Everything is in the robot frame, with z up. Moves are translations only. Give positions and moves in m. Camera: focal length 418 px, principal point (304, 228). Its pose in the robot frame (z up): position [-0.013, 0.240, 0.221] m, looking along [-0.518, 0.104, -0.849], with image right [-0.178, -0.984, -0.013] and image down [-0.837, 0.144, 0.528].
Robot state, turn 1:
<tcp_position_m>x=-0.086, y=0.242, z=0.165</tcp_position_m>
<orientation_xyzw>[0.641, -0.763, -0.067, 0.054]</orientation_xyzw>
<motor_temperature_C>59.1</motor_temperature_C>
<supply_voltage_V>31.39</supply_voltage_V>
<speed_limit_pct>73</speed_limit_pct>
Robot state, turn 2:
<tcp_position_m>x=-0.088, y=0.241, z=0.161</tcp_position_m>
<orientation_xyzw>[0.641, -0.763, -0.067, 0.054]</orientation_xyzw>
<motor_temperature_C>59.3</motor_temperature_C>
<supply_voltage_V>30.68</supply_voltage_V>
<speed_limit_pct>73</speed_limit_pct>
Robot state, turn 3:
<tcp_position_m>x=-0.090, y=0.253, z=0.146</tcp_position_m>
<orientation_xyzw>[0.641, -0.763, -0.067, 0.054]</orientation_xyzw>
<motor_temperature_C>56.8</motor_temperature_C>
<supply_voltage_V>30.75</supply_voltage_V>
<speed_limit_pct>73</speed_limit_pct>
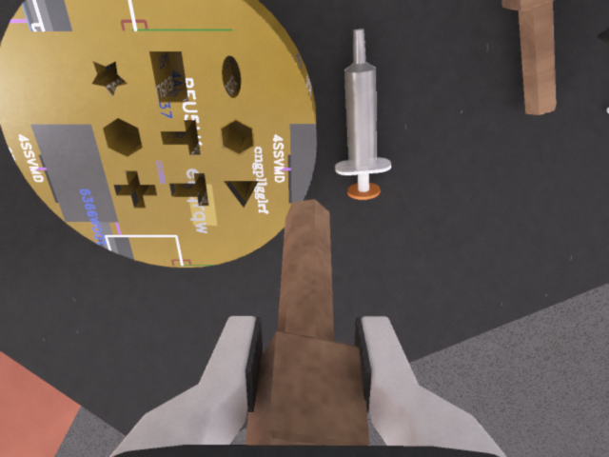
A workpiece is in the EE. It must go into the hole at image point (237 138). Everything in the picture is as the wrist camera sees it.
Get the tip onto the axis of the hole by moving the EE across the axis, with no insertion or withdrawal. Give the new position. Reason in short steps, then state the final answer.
Now at x=-0.090, y=0.253, z=0.146
Move by x=0.006, y=0.033, z=0.000
x: -0.090 + 0.006 = -0.084
y: 0.253 + 0.033 = 0.286
z: 0.146 + 0.000 = 0.146
So: x=-0.084, y=0.286, z=0.146

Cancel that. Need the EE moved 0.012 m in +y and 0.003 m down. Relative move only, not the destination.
x=0.000, y=0.012, z=-0.003

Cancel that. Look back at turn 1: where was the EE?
x=-0.086, y=0.242, z=0.165
